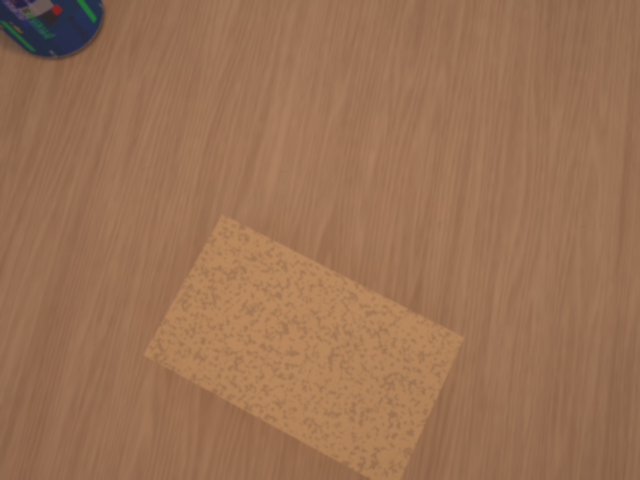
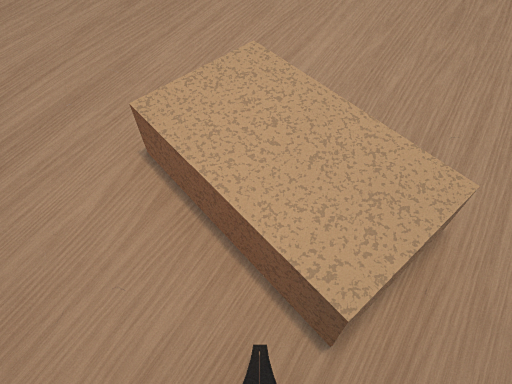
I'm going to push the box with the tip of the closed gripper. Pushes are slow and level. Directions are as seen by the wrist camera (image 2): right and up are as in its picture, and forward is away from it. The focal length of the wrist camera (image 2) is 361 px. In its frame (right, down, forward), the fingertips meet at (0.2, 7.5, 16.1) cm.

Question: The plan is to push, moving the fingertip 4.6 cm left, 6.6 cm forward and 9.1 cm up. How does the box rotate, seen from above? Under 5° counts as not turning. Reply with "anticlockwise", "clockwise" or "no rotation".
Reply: clockwise

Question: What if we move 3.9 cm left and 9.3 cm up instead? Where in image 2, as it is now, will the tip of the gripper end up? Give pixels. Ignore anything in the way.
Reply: (172, 151)
